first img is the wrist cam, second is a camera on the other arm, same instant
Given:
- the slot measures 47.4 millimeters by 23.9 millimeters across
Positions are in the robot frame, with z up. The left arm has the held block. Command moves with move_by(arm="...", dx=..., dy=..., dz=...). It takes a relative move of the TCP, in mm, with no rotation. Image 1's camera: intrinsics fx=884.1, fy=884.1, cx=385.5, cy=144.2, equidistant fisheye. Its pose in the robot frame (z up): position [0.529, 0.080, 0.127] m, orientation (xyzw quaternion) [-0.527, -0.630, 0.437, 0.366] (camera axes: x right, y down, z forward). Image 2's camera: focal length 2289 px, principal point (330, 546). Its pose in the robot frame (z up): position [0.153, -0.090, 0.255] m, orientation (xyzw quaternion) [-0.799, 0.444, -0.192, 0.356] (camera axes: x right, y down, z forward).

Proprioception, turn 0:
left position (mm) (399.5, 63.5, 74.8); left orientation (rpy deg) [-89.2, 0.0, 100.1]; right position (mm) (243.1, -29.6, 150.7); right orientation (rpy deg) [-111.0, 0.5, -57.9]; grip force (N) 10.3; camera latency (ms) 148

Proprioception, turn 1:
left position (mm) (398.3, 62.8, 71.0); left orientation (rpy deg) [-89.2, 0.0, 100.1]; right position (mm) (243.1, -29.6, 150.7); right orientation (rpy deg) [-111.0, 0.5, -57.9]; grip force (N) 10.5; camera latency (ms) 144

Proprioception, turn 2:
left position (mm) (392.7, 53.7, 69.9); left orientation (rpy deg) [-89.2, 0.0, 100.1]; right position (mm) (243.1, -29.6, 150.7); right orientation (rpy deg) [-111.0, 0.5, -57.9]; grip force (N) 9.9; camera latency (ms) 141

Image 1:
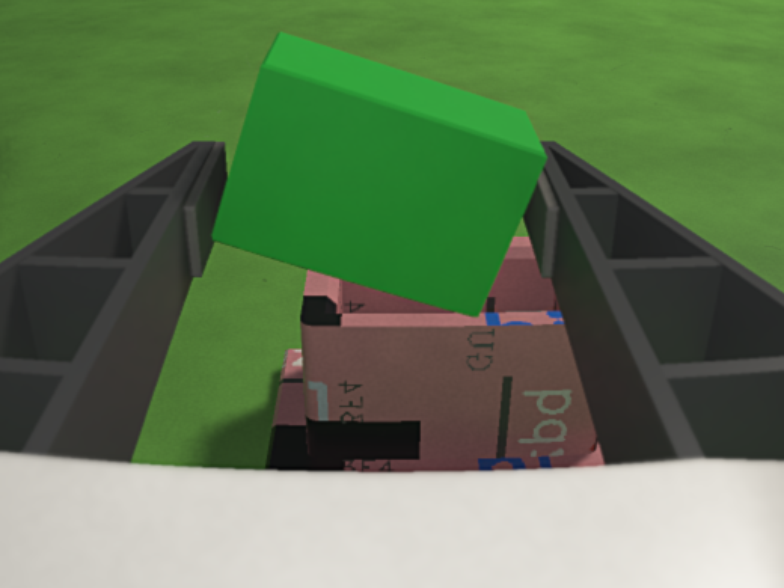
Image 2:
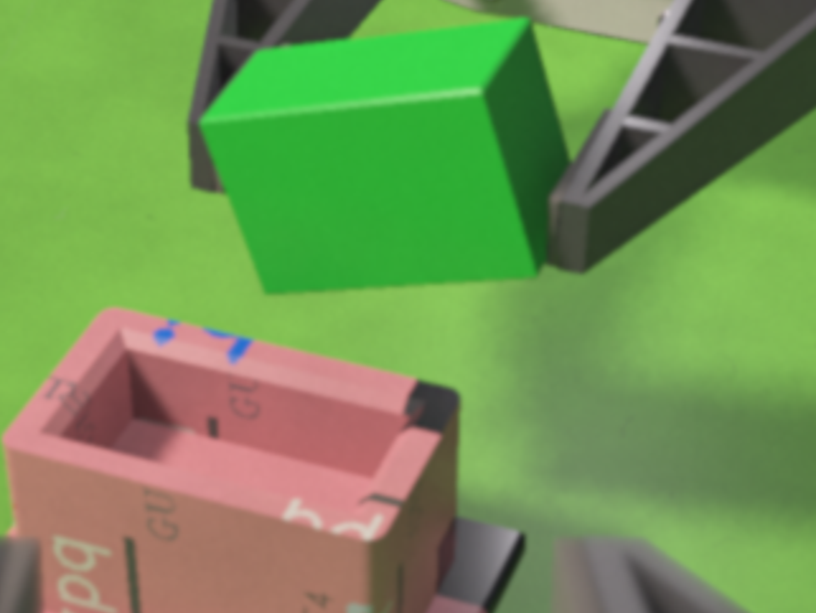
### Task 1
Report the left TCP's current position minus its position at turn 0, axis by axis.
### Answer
(-6.8, -9.8, -4.9)
